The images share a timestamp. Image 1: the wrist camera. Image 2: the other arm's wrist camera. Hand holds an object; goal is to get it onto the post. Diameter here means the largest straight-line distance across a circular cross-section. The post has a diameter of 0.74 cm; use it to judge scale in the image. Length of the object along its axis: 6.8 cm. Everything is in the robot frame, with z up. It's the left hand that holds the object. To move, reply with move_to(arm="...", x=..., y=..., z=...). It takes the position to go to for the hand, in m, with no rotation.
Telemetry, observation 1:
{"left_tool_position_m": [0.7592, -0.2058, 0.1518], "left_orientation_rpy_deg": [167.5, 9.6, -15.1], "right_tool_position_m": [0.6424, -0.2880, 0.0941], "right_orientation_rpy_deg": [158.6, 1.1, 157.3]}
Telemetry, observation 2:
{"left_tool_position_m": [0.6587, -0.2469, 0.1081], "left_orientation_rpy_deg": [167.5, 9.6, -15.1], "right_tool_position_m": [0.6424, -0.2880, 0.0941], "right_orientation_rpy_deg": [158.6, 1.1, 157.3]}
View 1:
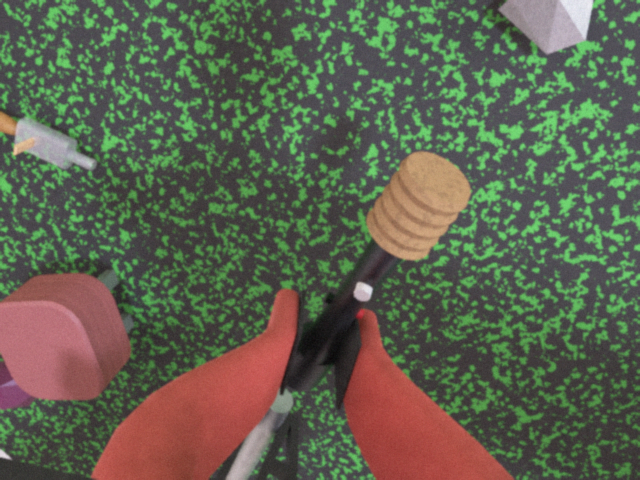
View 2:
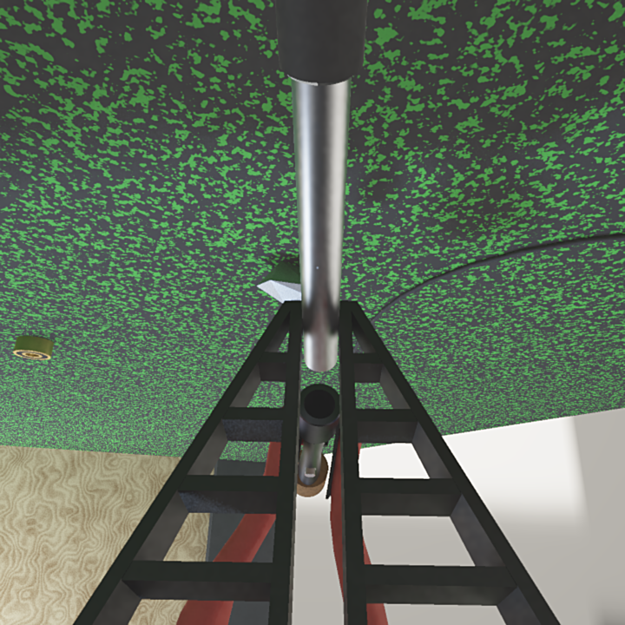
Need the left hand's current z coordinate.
0.1081

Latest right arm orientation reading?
[158.6, 1.1, 157.3]

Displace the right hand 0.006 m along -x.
move_to(arm="right", x=0.6364, y=-0.2880, z=0.0941)

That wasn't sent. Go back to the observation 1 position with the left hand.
move_to(arm="left", x=0.7592, y=-0.2058, z=0.1518)
